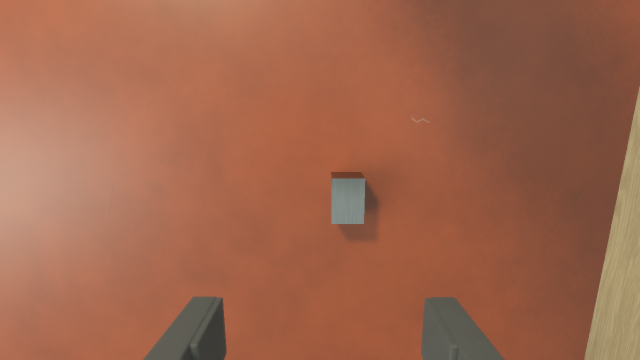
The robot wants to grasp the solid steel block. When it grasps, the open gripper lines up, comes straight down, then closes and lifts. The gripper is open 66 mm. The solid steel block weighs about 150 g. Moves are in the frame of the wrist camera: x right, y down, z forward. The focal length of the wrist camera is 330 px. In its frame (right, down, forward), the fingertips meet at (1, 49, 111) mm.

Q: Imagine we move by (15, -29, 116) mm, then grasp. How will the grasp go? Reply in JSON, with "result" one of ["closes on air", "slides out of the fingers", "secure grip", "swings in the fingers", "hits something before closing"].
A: {"result": "closes on air"}

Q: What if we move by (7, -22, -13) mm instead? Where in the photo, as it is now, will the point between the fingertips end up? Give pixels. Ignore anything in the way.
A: (347, 268)

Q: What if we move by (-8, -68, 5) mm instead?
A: (300, 123)

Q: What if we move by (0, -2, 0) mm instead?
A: (323, 320)

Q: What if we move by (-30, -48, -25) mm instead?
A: (209, 182)

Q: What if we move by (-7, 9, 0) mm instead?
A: (302, 353)

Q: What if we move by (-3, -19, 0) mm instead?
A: (315, 269)

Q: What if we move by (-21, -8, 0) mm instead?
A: (261, 301)

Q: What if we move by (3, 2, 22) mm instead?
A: (330, 305)
